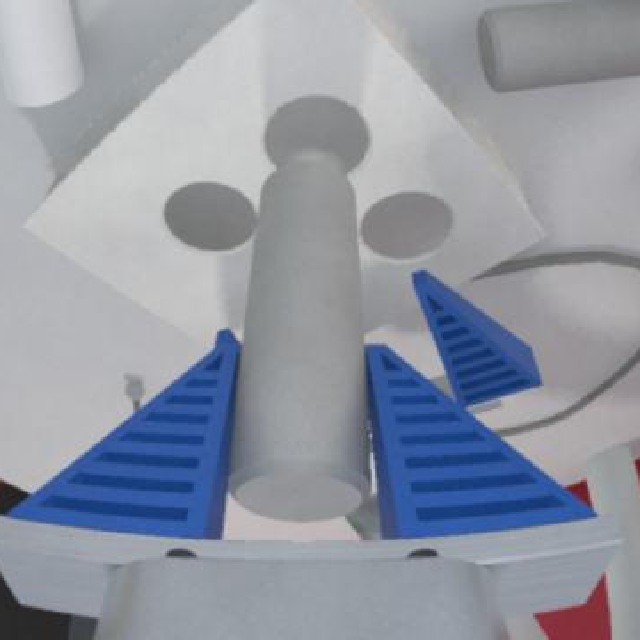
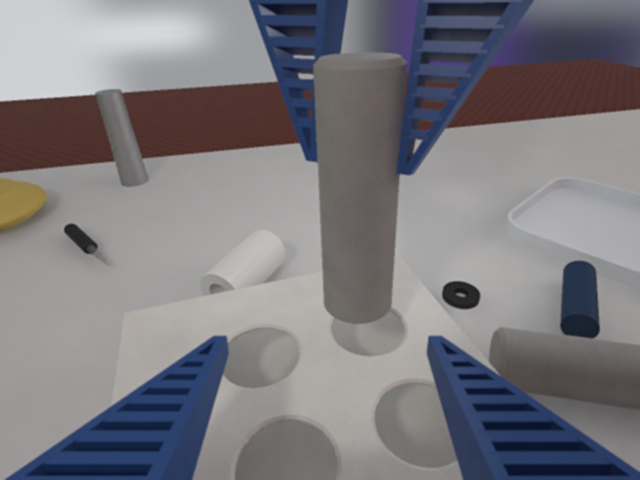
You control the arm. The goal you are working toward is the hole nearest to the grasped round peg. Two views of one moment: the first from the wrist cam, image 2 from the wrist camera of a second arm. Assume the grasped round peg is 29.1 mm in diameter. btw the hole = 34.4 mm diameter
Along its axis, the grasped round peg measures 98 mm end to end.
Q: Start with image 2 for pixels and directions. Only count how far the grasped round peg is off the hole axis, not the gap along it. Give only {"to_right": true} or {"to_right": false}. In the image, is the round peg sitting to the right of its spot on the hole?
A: {"to_right": false}
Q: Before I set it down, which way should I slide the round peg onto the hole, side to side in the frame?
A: Right
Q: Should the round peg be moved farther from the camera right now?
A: Yes
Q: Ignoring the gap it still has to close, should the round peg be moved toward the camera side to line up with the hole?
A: No
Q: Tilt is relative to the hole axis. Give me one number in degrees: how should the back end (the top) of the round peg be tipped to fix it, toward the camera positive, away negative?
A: +3°
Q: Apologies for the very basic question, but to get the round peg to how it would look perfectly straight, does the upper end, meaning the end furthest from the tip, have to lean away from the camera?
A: No
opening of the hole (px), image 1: (316, 143)
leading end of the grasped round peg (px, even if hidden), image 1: (307, 195)
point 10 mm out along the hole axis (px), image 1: (317, 162)
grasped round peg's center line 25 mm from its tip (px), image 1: (306, 251)
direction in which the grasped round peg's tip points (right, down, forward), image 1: [0.03, -0.64, 0.77]
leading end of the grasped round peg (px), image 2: (357, 304)
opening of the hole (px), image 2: (367, 326)
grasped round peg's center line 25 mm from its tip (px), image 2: (358, 255)
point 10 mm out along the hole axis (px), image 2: (368, 310)
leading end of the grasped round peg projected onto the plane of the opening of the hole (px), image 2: (356, 334)
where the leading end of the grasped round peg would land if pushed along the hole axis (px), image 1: (307, 160)
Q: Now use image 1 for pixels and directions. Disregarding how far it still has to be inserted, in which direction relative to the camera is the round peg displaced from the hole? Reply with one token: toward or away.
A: away
